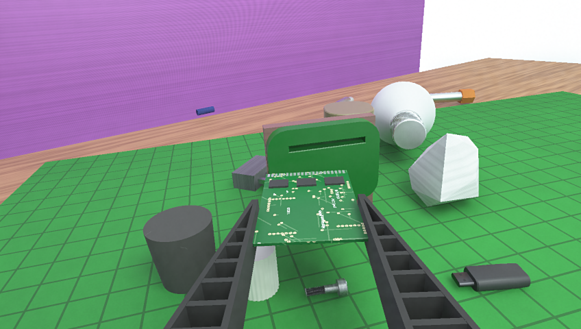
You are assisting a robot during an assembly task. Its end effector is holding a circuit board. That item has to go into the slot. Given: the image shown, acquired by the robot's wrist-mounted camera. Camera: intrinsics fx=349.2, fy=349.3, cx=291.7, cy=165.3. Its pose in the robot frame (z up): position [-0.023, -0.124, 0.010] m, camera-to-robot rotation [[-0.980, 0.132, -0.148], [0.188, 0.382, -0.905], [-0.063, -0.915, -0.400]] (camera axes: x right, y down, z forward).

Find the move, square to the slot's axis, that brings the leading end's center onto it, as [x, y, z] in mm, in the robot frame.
[-16.4, 0.0, 9.5]
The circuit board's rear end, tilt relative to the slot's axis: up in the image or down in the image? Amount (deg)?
down, 0.4 deg
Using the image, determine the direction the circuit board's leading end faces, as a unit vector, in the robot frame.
[-0.20, -0.98, -0.01]
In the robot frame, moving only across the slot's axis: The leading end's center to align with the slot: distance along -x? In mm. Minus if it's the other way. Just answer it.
16.4
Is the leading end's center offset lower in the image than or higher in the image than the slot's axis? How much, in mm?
lower, 10.5 mm
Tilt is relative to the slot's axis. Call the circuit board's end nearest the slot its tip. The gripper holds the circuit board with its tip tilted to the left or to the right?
The tip is tilted to the right.
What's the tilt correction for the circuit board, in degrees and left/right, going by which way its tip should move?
11.7° left
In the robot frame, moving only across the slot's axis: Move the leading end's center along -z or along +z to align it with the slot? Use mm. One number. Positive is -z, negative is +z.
-9.5
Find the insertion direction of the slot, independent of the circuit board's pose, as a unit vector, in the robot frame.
[0.00, -1.00, 0.00]
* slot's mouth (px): (327, 144)
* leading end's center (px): (306, 173)
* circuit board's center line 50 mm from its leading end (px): (309, 223)
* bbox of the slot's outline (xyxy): [288, 136, 365, 152]
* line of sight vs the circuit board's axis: 24.6 deg
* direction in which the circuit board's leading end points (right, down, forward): [0.02, -0.40, 0.92]
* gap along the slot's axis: 14.1 mm
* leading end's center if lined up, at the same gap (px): (335, 153)
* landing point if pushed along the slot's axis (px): (300, 163)
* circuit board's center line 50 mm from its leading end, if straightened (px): (333, 221)
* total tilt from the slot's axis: 11.7 deg
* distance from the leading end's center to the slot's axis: 18.9 mm
